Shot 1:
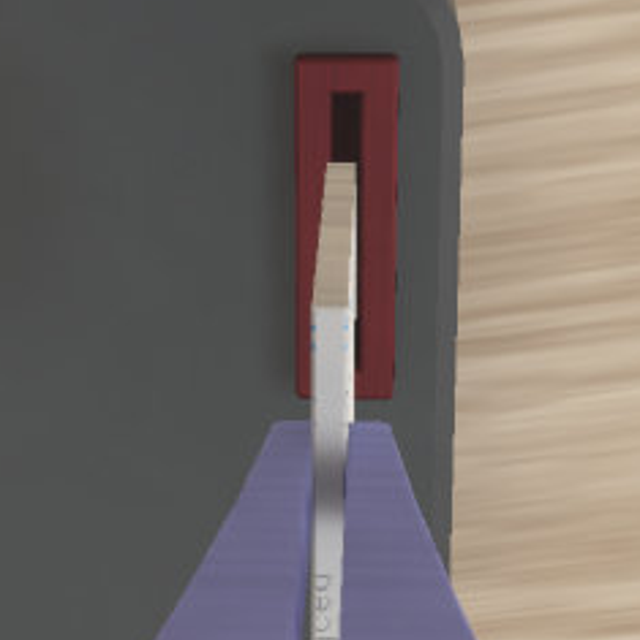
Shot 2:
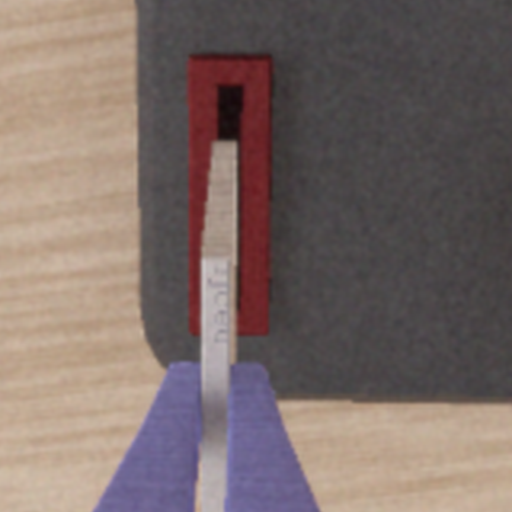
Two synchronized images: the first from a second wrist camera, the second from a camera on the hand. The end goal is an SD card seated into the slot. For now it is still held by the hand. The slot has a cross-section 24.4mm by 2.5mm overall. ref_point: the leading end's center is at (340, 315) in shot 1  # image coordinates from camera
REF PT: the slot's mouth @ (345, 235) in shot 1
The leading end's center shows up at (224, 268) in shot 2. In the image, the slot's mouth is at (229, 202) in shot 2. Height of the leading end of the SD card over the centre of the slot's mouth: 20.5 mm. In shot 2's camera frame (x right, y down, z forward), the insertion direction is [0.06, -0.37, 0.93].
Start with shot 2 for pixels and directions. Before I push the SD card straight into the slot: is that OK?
Yes. It's lined up and straight, so guide it straight in.
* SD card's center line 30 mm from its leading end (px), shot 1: (330, 480)
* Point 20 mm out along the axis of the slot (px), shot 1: (341, 313)
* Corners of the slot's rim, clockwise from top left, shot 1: (330, 94), (361, 95), (359, 369), (330, 368)
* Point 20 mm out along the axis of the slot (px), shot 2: (224, 266)
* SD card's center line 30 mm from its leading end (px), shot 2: (215, 401)
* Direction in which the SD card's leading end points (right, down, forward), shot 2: [0.06, -0.36, 0.93]
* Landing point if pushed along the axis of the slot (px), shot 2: (229, 202)
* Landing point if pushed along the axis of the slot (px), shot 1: (345, 235)
